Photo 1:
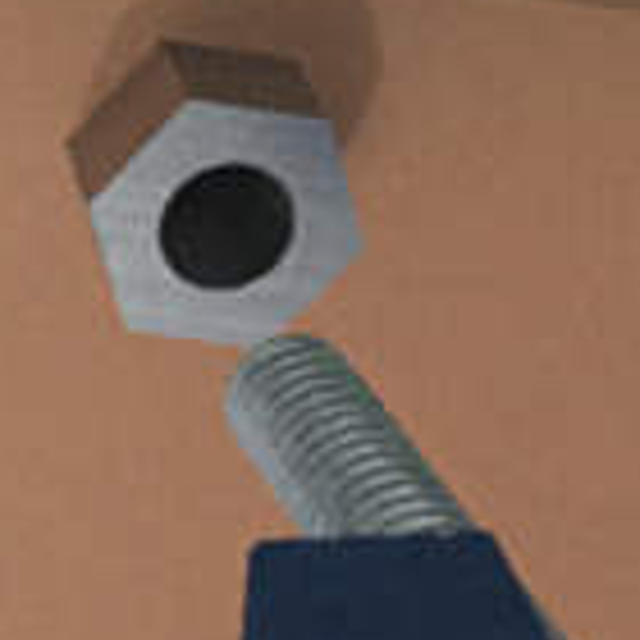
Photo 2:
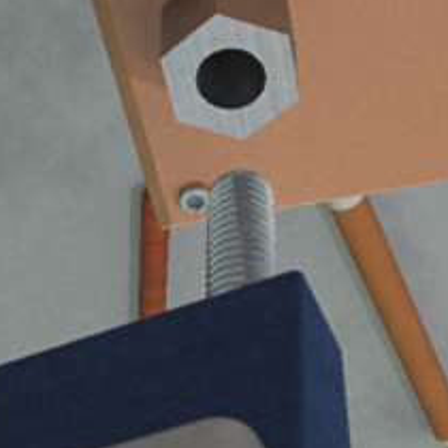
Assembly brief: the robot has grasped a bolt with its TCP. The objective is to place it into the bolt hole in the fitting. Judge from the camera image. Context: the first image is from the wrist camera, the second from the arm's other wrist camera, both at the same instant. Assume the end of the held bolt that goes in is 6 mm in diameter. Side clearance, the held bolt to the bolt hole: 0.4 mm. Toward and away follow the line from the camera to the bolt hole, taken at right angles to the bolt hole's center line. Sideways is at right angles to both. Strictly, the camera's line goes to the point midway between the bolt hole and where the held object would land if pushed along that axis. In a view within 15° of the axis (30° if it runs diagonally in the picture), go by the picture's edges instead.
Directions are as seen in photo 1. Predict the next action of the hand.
Swing the bolt's rear end 7° left and 4° toward the camera, pivoting on its leading end. Move the bolt 0.5 mm right. Then slide it straight in.
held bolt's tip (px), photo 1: [284, 389]
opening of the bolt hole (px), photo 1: [226, 227]
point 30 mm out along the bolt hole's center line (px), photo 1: [349, 503]
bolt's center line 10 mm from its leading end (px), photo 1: [359, 492]
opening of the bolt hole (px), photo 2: [230, 79]
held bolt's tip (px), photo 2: [241, 196]
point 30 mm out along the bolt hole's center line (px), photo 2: [237, 289]
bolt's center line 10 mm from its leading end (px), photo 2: [240, 260]
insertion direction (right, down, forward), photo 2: [-0.01, -0.77, 0.63]
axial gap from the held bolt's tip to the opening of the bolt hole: 17.8 mm
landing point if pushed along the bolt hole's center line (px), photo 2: [237, 80]
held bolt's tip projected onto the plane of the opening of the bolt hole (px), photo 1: [219, 237]
